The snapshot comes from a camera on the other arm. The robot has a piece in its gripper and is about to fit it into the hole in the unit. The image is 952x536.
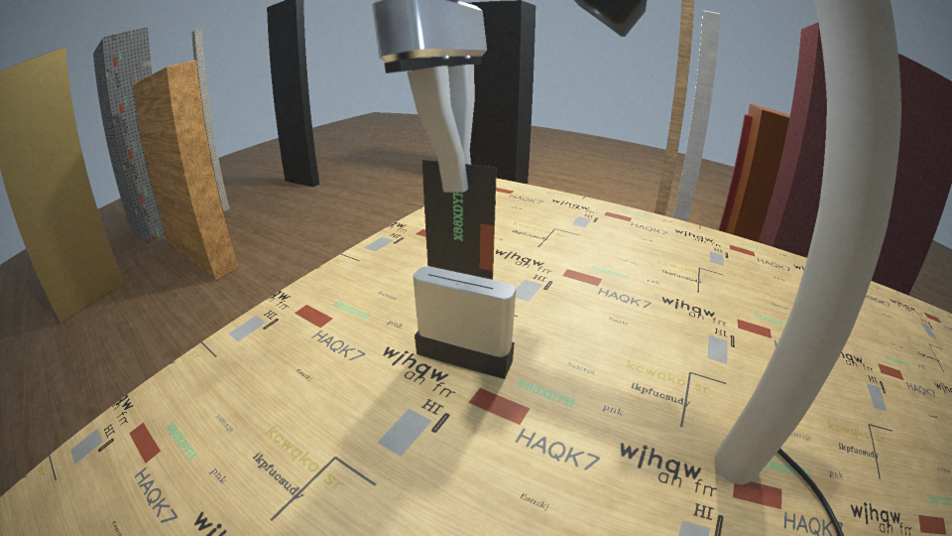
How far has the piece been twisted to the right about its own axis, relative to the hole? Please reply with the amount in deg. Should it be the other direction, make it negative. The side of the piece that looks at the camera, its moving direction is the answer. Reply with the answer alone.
0

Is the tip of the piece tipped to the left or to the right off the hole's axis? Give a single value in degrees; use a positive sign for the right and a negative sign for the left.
0

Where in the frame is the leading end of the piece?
(459, 272)

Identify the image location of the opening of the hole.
(459, 281)

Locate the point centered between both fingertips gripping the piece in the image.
(458, 188)

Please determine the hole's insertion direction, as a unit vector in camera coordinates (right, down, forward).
[-0.01, 0.86, 0.51]

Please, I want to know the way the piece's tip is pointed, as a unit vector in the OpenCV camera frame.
[-0.01, 0.86, 0.52]

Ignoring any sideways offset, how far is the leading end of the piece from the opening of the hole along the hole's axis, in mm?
7.7 mm

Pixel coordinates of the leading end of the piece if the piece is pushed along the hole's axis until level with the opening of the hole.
(459, 281)

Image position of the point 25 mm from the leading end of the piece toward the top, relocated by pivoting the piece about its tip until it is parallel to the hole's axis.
(459, 243)
